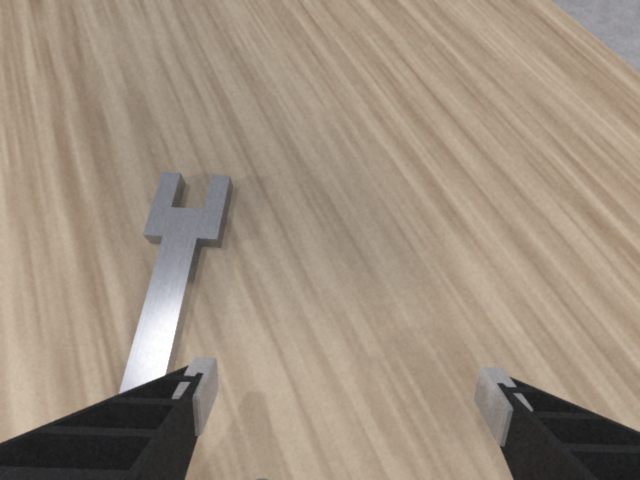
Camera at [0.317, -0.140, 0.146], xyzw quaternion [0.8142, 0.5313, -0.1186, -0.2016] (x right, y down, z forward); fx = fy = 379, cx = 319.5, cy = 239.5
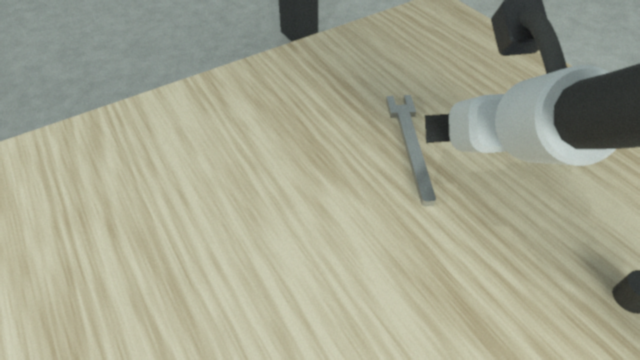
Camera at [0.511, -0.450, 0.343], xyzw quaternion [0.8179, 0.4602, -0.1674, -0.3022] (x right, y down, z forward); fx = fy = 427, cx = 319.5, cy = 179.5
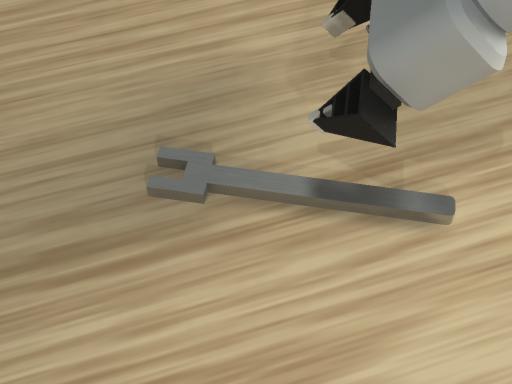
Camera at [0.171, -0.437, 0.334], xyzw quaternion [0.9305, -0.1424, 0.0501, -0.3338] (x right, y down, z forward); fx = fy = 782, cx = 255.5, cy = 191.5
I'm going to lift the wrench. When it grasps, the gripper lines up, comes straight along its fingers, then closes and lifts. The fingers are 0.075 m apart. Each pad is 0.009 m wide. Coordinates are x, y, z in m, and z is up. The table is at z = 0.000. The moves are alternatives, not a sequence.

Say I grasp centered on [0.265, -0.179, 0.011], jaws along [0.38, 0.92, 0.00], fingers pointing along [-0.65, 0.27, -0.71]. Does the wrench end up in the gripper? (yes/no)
yes

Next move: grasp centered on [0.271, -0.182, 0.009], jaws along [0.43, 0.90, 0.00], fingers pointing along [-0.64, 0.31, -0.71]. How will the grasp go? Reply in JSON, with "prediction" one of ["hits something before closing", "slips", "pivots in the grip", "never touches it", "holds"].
{"prediction": "holds"}

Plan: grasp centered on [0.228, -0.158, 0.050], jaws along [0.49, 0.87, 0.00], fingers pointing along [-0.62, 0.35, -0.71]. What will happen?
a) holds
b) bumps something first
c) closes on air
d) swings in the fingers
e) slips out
c
